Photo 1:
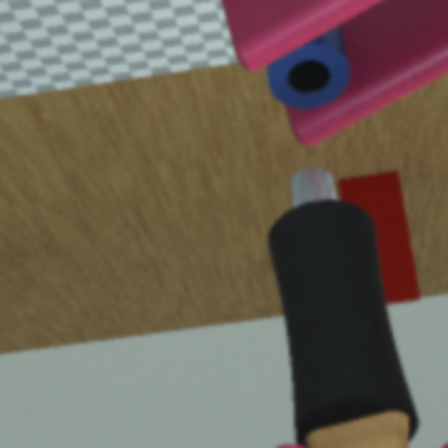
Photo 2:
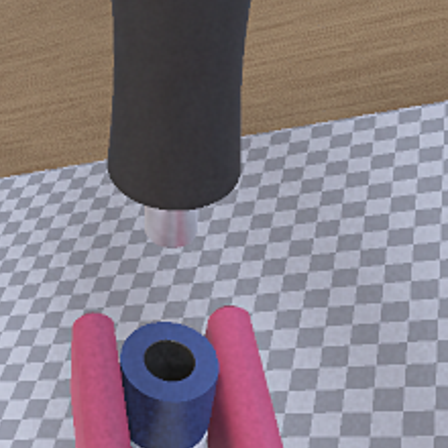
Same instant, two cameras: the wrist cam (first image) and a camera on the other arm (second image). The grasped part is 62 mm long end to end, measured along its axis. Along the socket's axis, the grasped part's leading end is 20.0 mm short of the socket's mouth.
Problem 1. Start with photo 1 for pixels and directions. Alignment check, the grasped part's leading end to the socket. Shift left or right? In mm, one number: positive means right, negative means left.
2.1
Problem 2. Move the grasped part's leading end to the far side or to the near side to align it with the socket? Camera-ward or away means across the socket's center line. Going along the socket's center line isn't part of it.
Near side
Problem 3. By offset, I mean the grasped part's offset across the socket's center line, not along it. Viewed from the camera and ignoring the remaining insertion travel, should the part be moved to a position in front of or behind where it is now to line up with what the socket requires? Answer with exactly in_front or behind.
in_front
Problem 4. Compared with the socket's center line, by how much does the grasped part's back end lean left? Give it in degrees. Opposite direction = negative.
-1
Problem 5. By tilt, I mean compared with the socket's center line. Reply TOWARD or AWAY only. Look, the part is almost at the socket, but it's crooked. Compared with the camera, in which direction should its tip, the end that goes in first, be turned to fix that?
AWAY
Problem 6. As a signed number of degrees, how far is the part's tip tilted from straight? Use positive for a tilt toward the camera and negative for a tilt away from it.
+3°
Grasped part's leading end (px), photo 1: (311, 182)
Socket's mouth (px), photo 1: (309, 77)
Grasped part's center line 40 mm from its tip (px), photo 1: (358, 436)
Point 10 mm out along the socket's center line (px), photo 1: (316, 121)
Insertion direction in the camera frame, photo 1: [-0.04, -0.67, 0.75]
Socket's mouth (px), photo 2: (169, 360)
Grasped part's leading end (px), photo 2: (170, 230)
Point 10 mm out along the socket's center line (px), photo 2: (176, 306)
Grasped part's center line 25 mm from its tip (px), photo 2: (178, 49)
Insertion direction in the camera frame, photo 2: [0.01, 0.78, 0.62]
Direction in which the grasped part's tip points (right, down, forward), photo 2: [0.07, 0.78, 0.62]
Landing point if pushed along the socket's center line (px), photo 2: (157, 343)
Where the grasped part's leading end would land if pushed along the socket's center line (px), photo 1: (296, 89)
